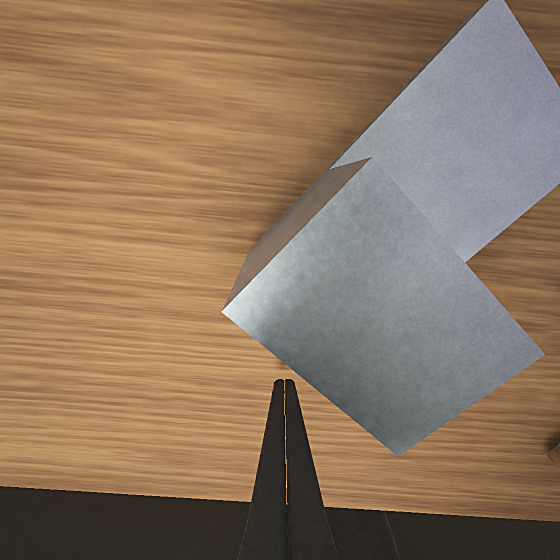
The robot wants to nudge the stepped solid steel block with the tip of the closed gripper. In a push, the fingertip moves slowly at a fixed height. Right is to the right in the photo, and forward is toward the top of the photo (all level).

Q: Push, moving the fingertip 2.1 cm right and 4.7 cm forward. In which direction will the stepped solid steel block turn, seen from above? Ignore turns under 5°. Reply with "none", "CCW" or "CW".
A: none

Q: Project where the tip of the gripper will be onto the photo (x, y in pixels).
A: (338, 285)

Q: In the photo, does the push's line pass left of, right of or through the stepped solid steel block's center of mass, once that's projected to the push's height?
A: Through it
